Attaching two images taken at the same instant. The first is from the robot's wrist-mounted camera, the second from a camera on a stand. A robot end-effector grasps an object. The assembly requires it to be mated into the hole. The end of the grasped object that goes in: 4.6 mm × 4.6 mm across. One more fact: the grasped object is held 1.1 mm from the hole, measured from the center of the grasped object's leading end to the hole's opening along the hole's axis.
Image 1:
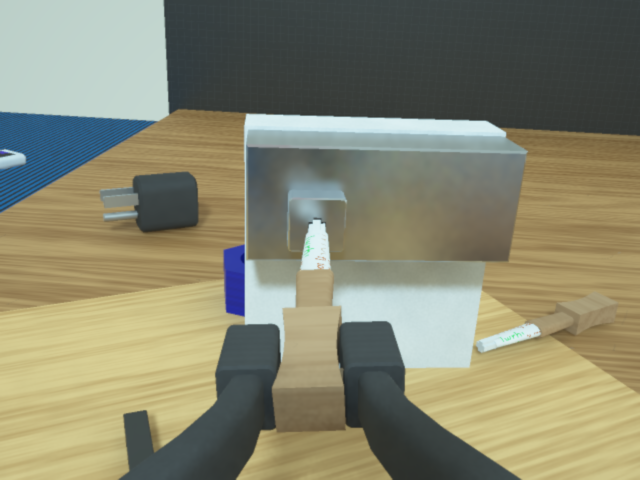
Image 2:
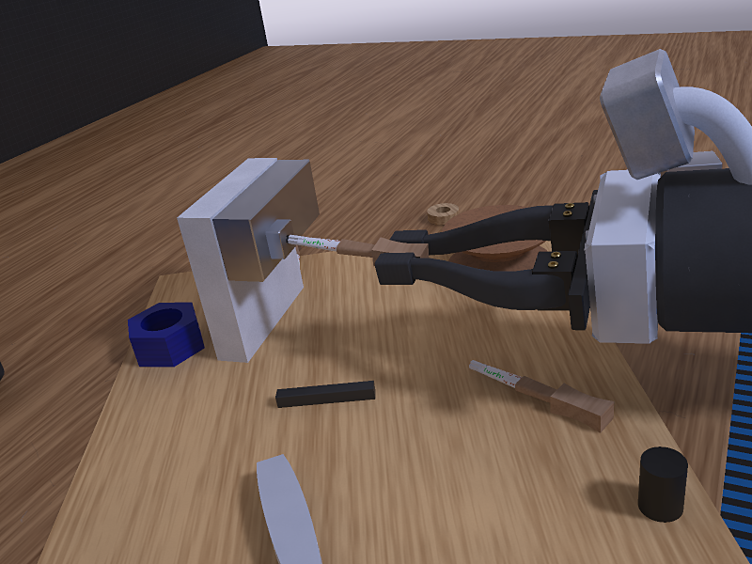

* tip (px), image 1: (317, 227)
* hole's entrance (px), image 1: (317, 225)
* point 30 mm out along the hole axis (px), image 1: (326, 269)
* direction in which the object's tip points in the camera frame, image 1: [0.01, -0.44, 0.90]
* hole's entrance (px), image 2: (288, 239)
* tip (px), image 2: (289, 239)
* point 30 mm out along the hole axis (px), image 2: (340, 240)
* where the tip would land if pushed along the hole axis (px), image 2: (288, 239)
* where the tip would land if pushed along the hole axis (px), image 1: (316, 225)
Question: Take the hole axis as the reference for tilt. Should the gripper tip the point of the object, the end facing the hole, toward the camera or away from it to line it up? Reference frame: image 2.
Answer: Toward the camera
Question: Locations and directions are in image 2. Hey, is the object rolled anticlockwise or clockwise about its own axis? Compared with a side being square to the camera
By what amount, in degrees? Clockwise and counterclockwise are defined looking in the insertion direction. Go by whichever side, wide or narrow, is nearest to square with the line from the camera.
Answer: Hard to tell from this view: somewhere between 2.0 degrees clockwise and 52.0 degrees anticlockwise. A closer look or another angle would help.
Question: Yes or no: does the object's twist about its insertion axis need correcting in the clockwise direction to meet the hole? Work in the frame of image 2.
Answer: Yes
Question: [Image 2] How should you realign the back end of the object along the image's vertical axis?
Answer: Tilt it up
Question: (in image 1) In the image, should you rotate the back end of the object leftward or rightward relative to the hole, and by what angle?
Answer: Rightward, 6.0°
